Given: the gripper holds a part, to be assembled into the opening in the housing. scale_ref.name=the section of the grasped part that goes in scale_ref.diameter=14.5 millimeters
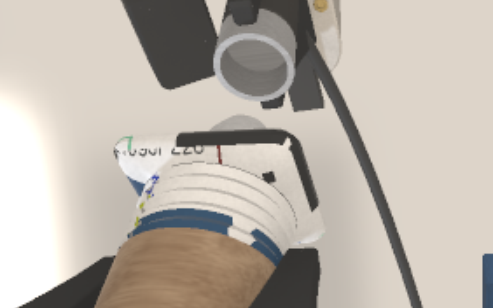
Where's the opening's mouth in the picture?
(254, 68)

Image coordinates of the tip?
(245, 131)

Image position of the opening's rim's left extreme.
(220, 61)

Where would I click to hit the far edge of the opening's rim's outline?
(250, 95)

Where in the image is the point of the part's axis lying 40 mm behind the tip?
(202, 277)

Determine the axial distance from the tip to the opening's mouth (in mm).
28.6 mm

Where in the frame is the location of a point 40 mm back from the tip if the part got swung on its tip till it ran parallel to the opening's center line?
(226, 265)

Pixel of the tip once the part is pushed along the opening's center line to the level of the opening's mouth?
(255, 64)

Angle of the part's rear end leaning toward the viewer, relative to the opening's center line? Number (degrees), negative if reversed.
-7

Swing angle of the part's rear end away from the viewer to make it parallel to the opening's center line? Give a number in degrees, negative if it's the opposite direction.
-7

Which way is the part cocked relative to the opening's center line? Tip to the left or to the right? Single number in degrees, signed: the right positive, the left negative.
6

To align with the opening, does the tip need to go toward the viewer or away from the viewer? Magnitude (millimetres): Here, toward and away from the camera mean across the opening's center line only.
Away, 1.4 mm

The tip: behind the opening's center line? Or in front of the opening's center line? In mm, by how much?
In front, 1.4 mm
